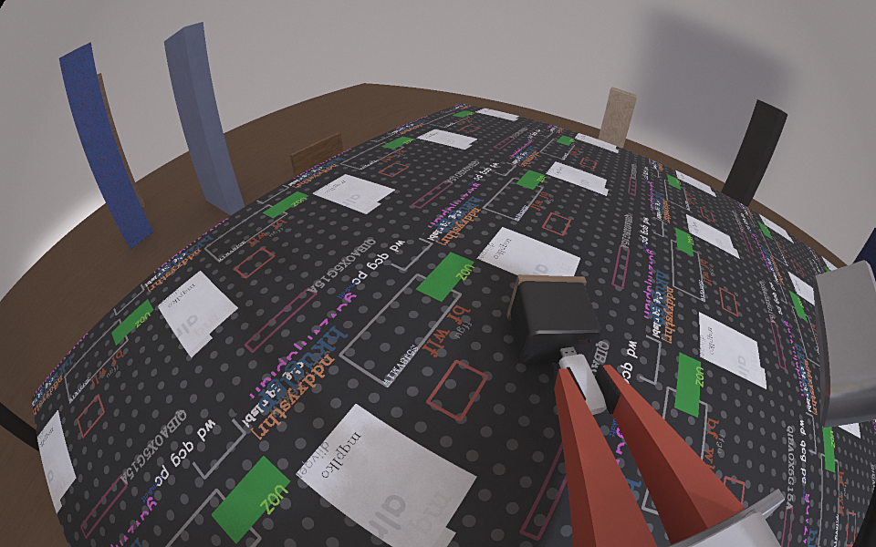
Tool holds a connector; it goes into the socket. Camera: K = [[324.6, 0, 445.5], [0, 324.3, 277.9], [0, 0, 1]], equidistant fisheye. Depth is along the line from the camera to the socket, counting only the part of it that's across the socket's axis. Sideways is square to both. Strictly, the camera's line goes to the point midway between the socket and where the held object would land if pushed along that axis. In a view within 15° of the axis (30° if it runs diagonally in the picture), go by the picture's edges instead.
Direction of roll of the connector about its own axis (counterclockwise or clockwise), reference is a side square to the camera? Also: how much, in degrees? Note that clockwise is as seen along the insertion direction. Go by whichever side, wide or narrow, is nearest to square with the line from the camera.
Can't tell exactly from this view: somewhere between 44.0 degrees clockwise and 13.0 degrees clockwise. A closer look or another angle would help.
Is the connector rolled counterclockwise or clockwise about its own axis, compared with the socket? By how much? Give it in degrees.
Unclear from this view: somewhere between 22.0 degrees clockwise and 8.0 degrees counterclockwise. A closer look or another angle would help.
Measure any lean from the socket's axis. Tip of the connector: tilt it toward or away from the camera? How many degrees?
Toward, 4.8°
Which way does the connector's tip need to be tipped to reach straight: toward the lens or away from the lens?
Toward the lens, by 4.8°.
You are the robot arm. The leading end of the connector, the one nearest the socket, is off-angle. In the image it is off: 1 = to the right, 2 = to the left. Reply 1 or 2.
2
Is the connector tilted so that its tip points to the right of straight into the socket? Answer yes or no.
no
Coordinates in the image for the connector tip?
(566, 348)
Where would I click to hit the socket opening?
(583, 341)
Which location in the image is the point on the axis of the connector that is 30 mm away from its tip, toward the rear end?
(587, 395)
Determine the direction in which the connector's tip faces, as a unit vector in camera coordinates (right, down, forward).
[-0.10, -0.59, 0.80]
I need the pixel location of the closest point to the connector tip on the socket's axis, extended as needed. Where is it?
(585, 346)
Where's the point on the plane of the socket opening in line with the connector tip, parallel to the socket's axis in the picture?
(565, 343)
